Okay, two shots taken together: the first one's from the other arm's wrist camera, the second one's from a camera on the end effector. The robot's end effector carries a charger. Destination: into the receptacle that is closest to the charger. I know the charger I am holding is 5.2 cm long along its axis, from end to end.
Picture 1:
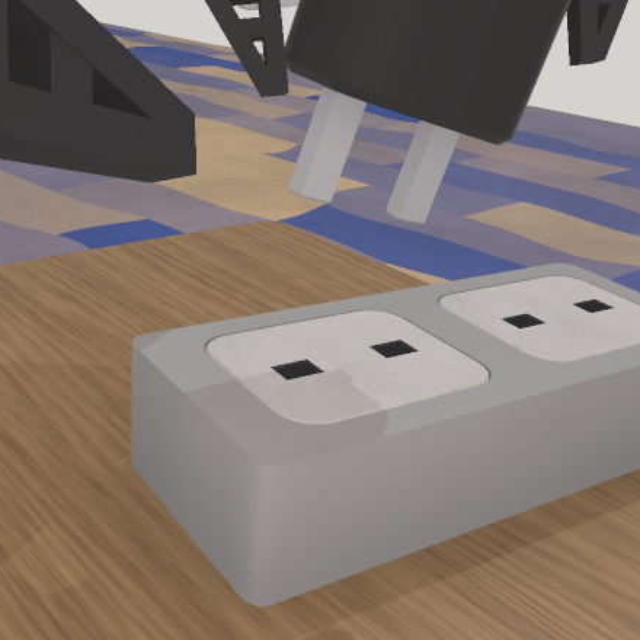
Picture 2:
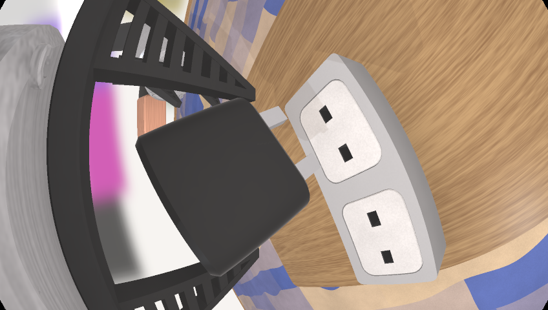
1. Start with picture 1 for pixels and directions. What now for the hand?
Swing the charger's rear end 14° left and 7° towards the camera, pivoting on its leading end. Shift the charger 1.2 mm right and 1.9 mm towards the camera. Then push it straight in.
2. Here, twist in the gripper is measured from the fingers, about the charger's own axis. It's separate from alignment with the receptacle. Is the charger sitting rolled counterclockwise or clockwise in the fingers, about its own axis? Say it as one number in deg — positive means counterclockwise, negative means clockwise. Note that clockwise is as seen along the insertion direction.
25
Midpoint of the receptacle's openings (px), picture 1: [347, 358]
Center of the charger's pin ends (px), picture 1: [358, 208]
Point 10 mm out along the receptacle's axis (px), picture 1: [353, 308]
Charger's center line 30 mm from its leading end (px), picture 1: [423, 34]
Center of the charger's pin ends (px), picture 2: [297, 137]
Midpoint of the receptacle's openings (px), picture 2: [335, 133]
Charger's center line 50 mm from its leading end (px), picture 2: [174, 209]
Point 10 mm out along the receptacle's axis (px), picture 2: [322, 135]
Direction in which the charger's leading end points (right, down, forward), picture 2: [0.70, -0.42, 0.57]
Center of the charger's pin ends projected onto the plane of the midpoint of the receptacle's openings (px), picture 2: [338, 131]
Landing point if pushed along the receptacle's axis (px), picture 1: [341, 353]
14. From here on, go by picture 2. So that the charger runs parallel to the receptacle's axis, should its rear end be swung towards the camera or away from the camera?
Away
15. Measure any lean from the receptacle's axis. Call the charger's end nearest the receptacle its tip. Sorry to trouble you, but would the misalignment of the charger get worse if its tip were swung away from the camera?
Yes
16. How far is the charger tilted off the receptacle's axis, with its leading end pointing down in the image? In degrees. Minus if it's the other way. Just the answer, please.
-15
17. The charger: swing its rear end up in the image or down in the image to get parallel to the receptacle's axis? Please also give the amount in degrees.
Up, 15°
